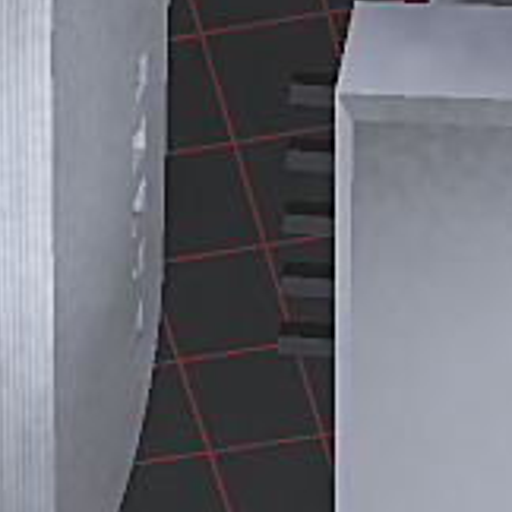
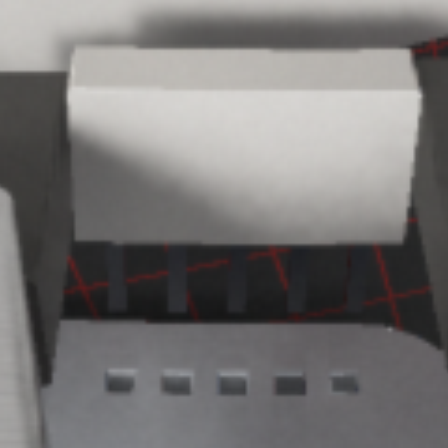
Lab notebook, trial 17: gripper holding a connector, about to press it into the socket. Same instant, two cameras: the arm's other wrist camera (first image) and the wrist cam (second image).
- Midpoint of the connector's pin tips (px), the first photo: (285, 216)
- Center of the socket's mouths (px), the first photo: (139, 207)
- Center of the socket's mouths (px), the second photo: (233, 383)
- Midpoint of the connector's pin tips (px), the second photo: (236, 306)
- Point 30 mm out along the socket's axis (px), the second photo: (243, 126)
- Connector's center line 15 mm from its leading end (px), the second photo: (240, 175)
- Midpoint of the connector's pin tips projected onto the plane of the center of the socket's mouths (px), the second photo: (233, 381)
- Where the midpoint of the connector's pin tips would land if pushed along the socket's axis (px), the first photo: (140, 204)

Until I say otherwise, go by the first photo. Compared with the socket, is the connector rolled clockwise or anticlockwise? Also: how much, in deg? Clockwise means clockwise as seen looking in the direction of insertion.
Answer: 0°

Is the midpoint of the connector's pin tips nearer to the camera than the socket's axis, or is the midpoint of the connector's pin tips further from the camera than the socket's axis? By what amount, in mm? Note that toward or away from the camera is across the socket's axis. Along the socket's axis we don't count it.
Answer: 0 mm

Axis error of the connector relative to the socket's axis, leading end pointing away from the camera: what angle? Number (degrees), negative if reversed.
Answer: 0
